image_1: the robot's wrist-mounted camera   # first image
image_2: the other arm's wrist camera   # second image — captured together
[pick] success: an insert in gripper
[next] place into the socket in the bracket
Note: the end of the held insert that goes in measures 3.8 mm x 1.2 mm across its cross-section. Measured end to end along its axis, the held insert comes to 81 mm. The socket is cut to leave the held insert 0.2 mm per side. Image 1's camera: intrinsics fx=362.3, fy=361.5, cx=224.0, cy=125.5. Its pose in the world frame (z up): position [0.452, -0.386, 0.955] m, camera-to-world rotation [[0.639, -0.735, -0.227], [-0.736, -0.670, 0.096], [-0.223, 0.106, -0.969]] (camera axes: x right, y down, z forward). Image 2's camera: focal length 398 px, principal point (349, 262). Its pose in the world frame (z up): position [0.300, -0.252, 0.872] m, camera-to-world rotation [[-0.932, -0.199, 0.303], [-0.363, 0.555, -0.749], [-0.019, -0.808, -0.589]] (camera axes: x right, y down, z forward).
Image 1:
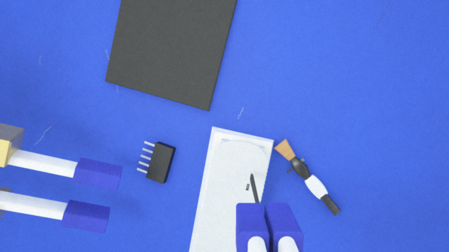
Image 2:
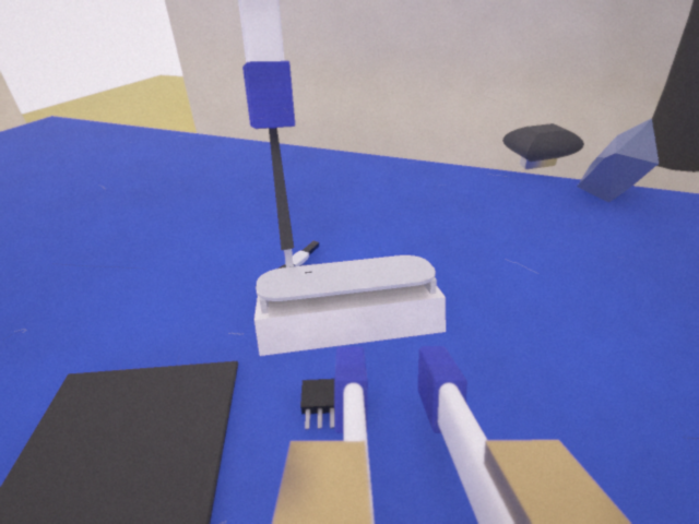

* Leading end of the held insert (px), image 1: (250, 174)
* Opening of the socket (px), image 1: (247, 187)
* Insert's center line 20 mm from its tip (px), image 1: (253, 184)
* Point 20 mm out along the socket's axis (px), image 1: (249, 198)
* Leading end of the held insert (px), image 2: (289, 266)
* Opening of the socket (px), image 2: (308, 272)
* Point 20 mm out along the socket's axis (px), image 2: (304, 237)
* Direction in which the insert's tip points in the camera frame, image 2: [0.05, 0.92, 0.40]
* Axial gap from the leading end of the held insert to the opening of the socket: 0.0045 m
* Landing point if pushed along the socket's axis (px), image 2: (290, 274)
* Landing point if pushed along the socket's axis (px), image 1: (250, 172)

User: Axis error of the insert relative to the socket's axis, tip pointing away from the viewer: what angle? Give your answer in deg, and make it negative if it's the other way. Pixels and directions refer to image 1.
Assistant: 0

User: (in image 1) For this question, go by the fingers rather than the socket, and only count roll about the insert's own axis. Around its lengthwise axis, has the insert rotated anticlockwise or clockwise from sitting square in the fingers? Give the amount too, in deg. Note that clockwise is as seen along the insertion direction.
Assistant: Hard to tell from this view: somewhere between 20° clockwise and 19° anticlockwise. I'd look again from closer, or from another side.

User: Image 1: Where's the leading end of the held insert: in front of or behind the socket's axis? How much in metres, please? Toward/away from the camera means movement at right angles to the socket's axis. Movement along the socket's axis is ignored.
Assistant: 0.0088 m in front

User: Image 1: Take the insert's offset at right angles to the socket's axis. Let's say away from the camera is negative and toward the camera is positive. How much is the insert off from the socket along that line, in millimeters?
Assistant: +8.8 mm

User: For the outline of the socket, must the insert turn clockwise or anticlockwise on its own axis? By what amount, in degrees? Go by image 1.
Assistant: Unclear from this view: somewhere between 38° clockwise and 1° anticlockwise. I'd look again from closer, or from another side.

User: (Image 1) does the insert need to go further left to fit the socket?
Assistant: yes
